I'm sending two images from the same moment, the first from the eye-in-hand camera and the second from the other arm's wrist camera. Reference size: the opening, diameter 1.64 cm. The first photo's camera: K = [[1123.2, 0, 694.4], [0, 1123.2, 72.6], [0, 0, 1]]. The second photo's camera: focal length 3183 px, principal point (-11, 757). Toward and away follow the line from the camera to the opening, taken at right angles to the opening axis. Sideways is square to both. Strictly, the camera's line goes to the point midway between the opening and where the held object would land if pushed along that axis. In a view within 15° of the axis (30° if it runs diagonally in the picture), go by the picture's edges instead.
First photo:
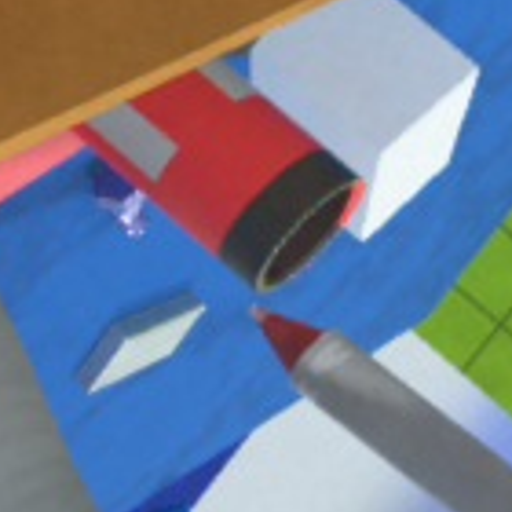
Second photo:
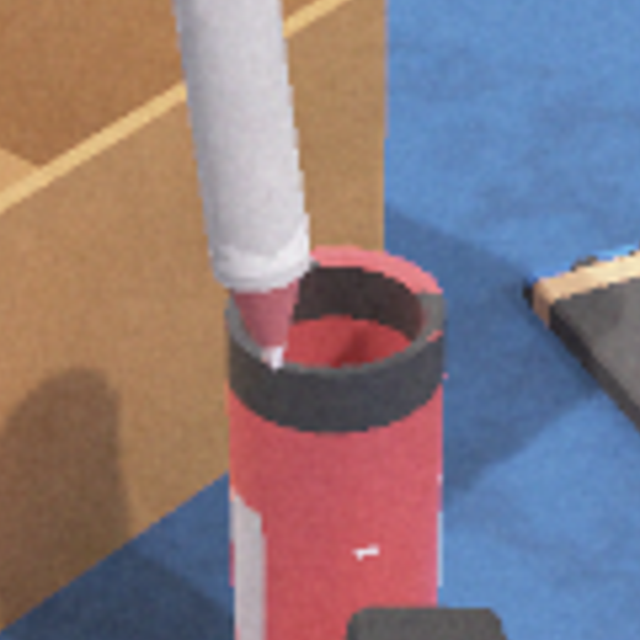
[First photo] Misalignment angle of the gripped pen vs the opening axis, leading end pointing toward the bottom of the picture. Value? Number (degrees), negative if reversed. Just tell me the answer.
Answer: 3
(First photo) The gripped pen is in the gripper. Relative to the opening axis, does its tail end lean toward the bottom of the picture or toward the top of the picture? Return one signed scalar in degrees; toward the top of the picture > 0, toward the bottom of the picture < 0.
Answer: 3
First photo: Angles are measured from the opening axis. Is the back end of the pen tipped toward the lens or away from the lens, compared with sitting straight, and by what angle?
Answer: Toward the lens, 6°
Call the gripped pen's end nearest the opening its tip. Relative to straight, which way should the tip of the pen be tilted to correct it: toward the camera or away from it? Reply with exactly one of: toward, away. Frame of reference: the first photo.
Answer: toward
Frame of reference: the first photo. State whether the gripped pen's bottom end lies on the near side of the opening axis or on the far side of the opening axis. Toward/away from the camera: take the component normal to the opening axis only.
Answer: Near side
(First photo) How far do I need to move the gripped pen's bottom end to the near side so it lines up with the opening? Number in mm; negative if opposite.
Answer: -4.4
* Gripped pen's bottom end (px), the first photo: (251, 308)
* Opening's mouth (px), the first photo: (312, 235)
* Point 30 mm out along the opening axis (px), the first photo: (477, 377)
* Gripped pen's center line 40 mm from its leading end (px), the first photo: (493, 498)
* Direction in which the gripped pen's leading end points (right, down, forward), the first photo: [-0.82, -0.55, 0.17]
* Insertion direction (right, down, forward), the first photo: [-0.77, -0.63, 0.09]
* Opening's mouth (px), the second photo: (335, 310)
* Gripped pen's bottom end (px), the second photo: (275, 366)
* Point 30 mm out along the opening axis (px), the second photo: (334, 22)
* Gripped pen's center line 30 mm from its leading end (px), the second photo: (234, 65)
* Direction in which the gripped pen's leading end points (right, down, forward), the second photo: [0.17, 0.77, 0.62]
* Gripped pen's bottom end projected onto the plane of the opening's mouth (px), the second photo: (275, 384)
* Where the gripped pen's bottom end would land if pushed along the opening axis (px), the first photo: (240, 298)
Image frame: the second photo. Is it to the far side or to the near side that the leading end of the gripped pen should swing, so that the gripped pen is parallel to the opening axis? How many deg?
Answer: Far side, 3°
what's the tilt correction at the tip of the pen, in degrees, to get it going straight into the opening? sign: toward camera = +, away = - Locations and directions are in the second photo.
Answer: -3°
